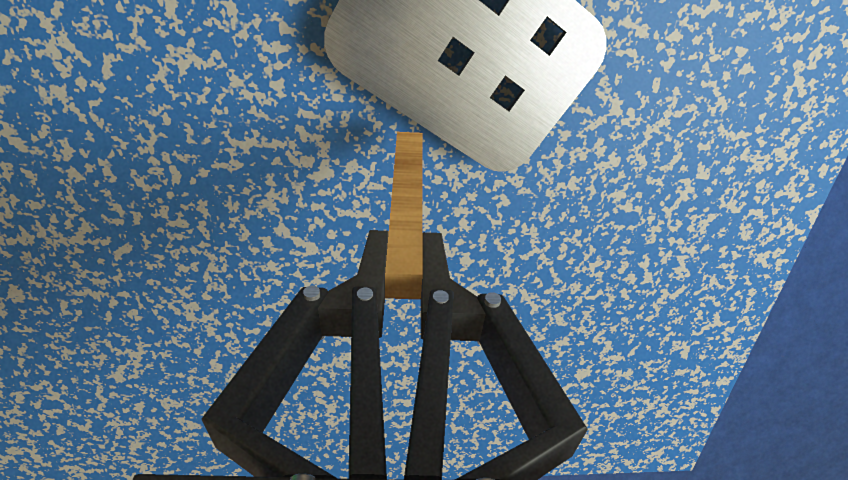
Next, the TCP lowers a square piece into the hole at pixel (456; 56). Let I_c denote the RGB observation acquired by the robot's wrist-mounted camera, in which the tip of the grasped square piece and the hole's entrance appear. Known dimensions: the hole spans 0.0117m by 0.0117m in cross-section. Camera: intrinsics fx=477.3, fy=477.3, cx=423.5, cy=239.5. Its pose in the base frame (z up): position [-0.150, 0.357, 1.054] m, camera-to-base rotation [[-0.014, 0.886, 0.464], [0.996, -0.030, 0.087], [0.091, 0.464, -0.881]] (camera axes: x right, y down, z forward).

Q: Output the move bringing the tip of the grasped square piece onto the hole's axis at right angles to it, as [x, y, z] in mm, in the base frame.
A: [-36.9, 20.5, 0.0]
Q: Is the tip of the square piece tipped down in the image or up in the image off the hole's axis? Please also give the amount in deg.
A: 13 degrees up
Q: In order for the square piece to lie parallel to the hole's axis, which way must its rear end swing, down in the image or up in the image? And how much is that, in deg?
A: 13 degrees up
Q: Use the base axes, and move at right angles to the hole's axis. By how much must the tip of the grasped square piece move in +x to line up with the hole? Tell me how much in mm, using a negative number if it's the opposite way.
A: -36.9
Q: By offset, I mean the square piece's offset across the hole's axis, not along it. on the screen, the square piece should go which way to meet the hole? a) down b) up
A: b
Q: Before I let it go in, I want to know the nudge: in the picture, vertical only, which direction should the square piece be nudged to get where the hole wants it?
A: Up
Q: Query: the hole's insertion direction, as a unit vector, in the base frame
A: [0.00, 0.00, -1.00]
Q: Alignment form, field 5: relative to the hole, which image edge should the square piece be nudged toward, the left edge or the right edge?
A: Right edge
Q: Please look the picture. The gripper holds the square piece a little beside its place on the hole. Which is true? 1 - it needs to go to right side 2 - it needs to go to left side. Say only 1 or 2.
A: 1
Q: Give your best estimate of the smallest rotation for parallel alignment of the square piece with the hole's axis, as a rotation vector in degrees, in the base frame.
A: [-5, -13, 0]
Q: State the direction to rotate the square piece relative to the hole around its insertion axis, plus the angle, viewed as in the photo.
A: clockwise, 31°
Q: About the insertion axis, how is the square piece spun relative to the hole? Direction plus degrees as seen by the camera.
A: CCW 31°
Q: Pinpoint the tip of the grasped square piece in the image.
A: (409, 143)
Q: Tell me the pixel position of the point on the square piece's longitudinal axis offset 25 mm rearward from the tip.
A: (408, 173)
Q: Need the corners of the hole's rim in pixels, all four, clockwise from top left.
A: (453, 36), (474, 52), (459, 76), (437, 60)
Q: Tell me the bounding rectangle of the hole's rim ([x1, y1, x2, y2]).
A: [437, 36, 474, 76]
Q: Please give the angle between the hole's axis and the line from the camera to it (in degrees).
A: 11
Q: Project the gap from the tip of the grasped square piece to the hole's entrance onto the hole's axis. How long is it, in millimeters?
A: Hard to tell from nearly end-on: probably 0 to 16 mm. A side view would settle it.
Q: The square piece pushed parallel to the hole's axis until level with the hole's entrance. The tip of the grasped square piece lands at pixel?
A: (408, 141)
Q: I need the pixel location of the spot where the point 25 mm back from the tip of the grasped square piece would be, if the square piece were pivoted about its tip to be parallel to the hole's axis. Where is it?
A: (413, 160)
